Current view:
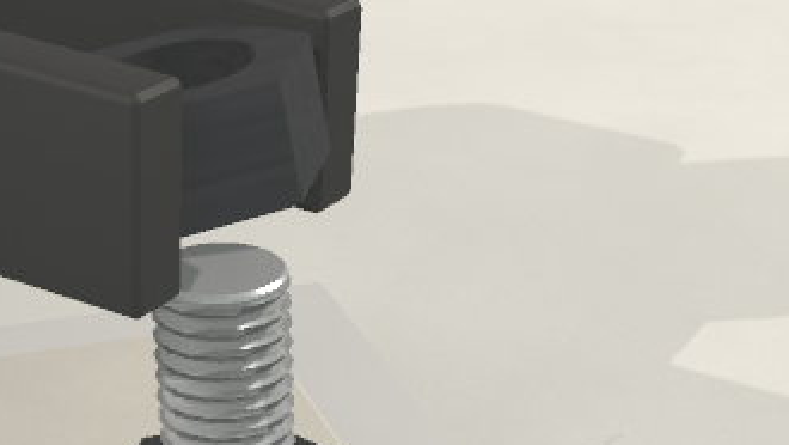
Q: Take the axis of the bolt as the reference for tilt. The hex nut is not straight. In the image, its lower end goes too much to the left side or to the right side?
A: right
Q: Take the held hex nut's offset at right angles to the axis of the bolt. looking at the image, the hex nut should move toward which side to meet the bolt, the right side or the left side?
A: the right side
